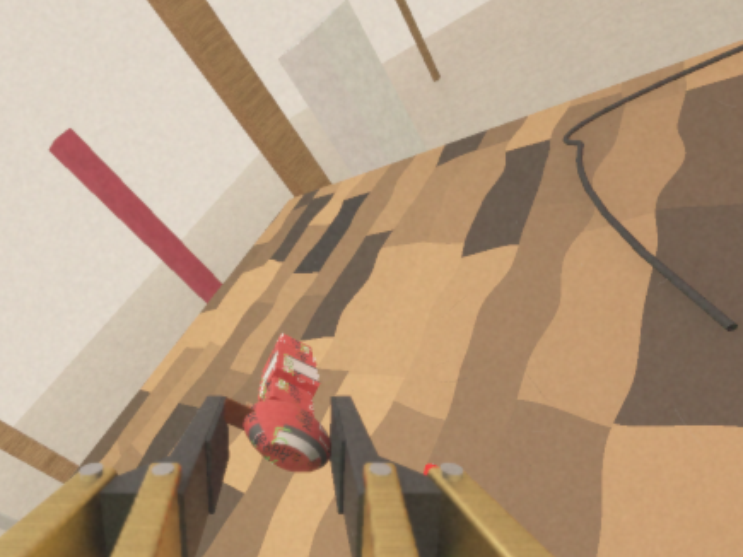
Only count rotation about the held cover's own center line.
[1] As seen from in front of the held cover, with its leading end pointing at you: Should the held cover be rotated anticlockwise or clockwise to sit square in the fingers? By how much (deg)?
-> 26.4° clockwise
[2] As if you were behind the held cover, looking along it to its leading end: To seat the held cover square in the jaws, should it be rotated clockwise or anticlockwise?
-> anticlockwise
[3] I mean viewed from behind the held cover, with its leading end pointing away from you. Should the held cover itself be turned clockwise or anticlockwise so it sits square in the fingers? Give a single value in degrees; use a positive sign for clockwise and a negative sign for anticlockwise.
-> -26.4
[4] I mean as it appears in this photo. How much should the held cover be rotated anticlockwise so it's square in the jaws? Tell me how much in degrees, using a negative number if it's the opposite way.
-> +26.4
